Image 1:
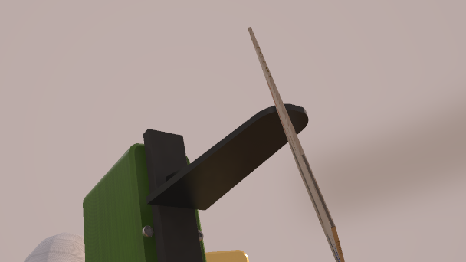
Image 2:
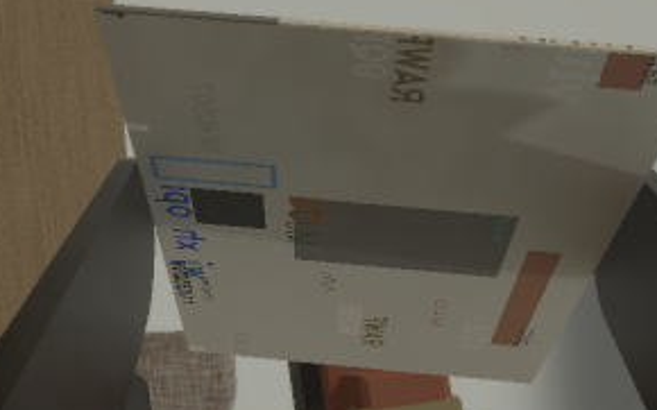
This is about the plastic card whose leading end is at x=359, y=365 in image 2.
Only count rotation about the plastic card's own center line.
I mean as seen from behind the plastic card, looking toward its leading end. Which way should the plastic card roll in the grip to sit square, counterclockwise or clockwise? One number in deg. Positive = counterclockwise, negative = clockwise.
6
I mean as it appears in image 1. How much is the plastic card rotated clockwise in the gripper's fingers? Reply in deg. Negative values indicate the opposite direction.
-6
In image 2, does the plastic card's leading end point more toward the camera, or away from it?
away
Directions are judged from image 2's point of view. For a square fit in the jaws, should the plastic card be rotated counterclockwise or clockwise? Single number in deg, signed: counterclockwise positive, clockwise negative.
6
